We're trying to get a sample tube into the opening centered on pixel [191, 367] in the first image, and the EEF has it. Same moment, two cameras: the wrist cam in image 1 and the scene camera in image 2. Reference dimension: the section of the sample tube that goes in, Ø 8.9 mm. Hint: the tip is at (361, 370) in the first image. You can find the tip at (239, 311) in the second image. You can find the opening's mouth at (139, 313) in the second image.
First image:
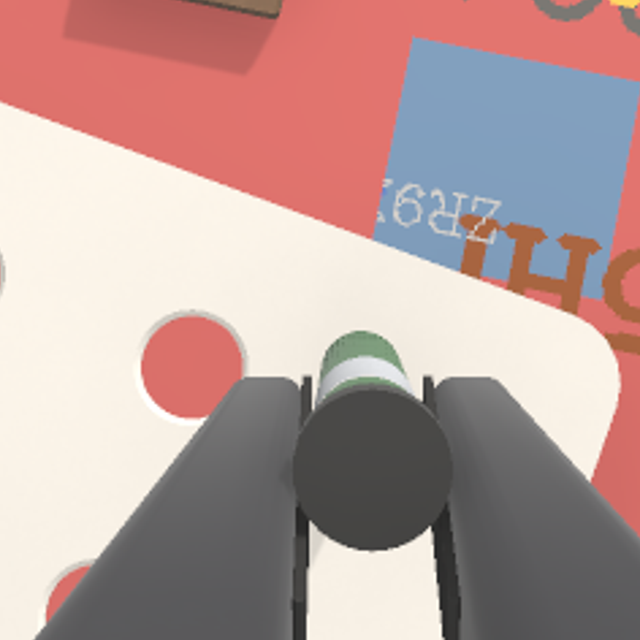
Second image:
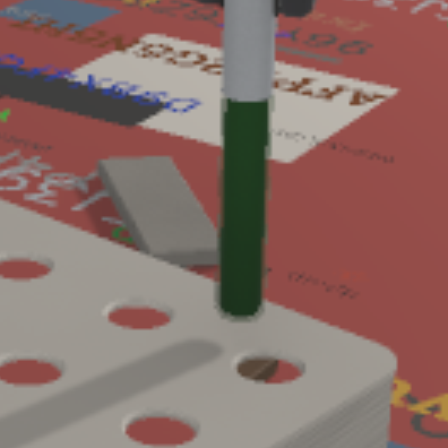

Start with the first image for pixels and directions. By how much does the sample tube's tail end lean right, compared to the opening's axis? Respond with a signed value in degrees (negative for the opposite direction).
-0.2

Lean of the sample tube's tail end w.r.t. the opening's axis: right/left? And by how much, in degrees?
0.2° left

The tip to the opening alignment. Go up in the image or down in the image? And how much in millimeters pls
0.4 mm up

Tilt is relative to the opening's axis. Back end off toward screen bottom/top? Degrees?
Toward screen bottom, 4.4°

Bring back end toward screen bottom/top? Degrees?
Toward screen top, 4.4°

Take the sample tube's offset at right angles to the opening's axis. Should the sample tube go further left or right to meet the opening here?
left

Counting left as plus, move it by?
19.2 mm
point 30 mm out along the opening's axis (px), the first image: (168, 366)
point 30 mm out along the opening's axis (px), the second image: (146, 160)
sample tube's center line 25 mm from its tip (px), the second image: (244, 186)
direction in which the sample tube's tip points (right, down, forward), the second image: [-0.03, 0.94, 0.34]
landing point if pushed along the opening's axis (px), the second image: (238, 333)
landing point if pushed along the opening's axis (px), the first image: (360, 370)

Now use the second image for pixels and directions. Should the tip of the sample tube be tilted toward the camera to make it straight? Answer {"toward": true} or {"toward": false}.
{"toward": true}
